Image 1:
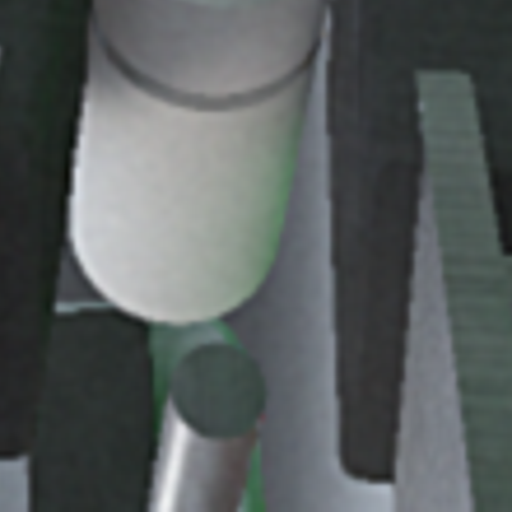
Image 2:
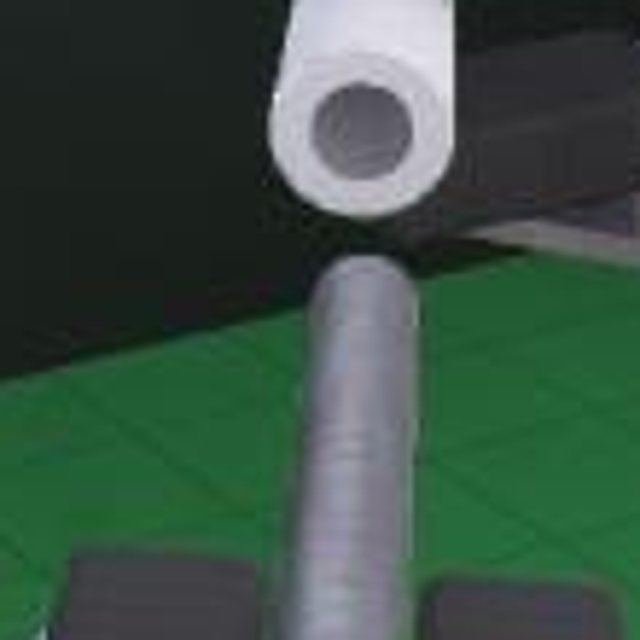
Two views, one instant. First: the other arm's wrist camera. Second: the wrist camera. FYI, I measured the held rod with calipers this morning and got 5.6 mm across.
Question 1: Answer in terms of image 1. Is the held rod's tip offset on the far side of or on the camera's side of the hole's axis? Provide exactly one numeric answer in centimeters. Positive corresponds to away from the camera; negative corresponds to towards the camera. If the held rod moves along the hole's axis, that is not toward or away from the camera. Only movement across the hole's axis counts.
-0.01
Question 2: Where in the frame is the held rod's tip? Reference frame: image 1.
x=218, y=390
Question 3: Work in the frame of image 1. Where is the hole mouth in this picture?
x=175, y=223
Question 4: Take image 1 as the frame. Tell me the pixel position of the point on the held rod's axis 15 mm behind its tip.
x=196, y=500
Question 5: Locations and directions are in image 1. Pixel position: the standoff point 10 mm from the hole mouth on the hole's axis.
x=161, y=315
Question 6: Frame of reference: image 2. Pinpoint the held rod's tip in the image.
x=365, y=304
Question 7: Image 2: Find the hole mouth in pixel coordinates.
x=361, y=132
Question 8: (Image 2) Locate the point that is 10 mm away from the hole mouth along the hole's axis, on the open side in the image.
x=356, y=189
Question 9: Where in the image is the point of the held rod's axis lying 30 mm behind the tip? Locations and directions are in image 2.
x=344, y=573
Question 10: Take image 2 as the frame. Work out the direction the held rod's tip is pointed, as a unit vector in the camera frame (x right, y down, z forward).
[0.03, -0.26, 0.96]
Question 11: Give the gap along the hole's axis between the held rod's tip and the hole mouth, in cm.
1.74 cm
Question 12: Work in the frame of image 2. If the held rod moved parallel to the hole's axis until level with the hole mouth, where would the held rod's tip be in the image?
x=373, y=193
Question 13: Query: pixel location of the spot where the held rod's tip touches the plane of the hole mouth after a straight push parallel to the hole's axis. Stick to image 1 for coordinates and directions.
x=248, y=239
